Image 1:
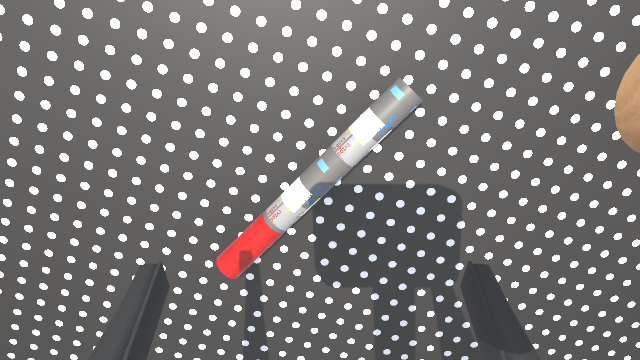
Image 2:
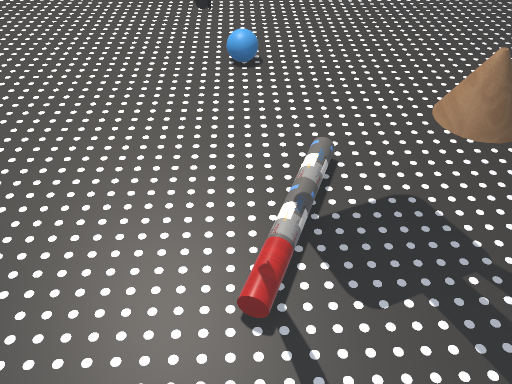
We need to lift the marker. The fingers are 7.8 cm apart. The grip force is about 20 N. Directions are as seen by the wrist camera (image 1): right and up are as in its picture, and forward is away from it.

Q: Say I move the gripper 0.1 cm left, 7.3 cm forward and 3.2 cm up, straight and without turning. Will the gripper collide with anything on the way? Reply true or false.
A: false

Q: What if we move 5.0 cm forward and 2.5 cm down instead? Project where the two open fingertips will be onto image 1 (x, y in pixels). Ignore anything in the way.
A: (212, 310) and (420, 310)

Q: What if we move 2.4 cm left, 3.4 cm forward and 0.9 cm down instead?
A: (128, 278) and (359, 278)

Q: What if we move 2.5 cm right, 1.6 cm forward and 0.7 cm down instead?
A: (267, 285) and (527, 285)
